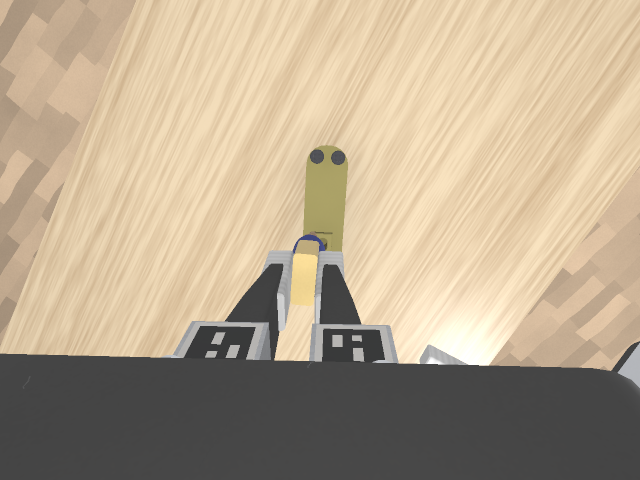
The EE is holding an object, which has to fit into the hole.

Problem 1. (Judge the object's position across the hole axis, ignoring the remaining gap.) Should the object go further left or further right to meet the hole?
right

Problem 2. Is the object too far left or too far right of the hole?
left

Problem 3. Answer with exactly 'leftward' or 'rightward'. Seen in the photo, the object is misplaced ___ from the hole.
leftward

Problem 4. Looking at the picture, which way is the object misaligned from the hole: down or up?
Up

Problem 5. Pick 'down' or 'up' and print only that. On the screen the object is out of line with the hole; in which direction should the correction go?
down
